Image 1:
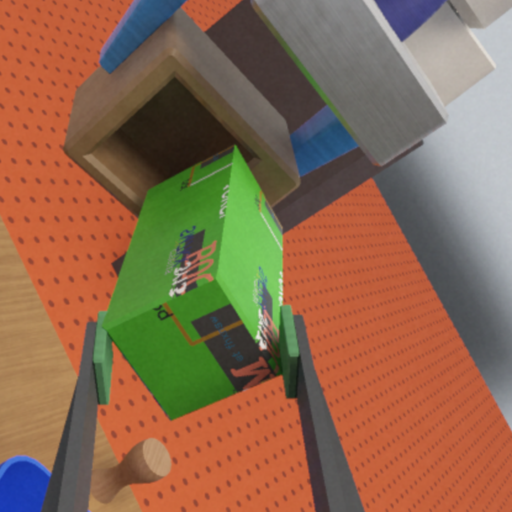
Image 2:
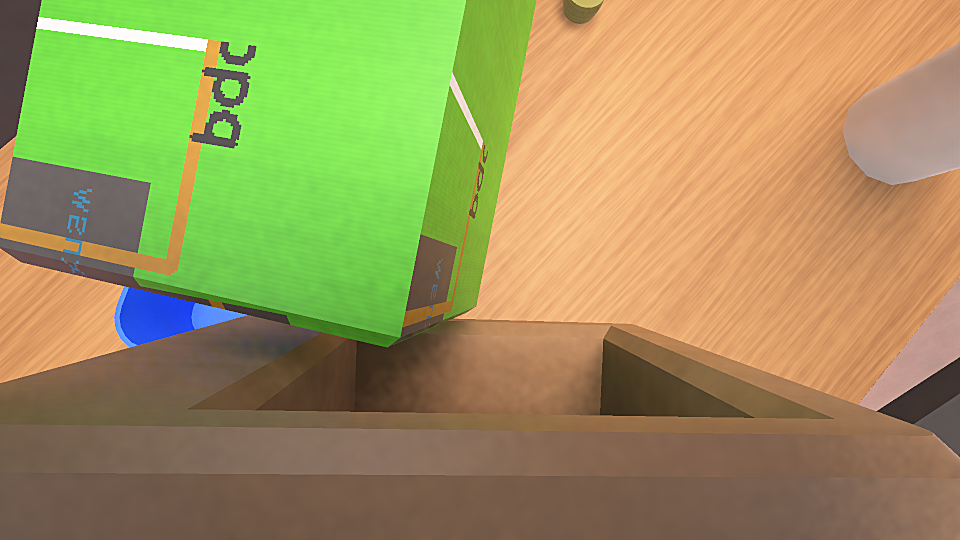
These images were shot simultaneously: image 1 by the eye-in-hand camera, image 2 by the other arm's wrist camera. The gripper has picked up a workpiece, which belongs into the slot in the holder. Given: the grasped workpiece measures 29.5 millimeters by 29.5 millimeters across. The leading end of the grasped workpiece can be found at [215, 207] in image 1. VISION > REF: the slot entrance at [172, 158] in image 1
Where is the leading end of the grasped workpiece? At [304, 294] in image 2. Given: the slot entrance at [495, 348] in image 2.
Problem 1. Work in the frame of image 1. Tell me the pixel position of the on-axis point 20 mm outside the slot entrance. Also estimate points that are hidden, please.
[173, 191]
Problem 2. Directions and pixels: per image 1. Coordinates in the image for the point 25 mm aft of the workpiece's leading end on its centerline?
[209, 243]
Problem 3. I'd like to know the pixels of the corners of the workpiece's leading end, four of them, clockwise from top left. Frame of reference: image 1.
[153, 189], [233, 147], [278, 224], [199, 262]
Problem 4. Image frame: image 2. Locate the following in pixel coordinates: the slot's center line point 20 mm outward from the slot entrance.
[502, 146]
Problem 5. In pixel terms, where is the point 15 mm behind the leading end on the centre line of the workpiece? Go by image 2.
[333, 142]
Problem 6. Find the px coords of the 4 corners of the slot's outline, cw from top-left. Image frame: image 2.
[232, 400], [357, 319], [603, 326], [789, 409]
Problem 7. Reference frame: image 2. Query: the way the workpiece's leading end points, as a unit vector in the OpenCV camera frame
[-0.19, 0.98, 0.01]
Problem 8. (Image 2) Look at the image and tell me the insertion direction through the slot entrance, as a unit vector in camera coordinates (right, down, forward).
[-0.04, 1.00, 0.02]
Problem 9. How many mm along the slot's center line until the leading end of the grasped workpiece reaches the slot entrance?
4.7 mm
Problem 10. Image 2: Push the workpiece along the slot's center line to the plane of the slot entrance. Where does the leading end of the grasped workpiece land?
[302, 343]
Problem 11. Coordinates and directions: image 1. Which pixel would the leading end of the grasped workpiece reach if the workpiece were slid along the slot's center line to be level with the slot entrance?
[215, 199]
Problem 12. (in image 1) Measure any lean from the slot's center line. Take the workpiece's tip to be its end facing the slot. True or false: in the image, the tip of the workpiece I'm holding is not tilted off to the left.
True
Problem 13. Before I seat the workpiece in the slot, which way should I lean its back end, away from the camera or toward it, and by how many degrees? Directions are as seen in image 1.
Away from the camera, by 7 degrees.
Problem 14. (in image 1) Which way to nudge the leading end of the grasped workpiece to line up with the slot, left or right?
Left
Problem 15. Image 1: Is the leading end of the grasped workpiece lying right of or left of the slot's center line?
Right
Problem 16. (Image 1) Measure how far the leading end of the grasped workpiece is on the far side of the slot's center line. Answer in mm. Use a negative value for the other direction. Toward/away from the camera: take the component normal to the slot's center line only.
14.4
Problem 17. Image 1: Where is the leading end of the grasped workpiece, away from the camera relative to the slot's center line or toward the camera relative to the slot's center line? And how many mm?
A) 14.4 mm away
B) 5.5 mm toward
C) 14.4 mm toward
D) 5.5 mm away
A
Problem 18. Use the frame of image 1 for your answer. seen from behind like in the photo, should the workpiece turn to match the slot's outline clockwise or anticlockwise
anticlockwise
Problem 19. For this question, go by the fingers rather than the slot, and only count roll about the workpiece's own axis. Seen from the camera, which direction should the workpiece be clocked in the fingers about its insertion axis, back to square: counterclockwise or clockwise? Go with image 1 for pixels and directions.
clockwise
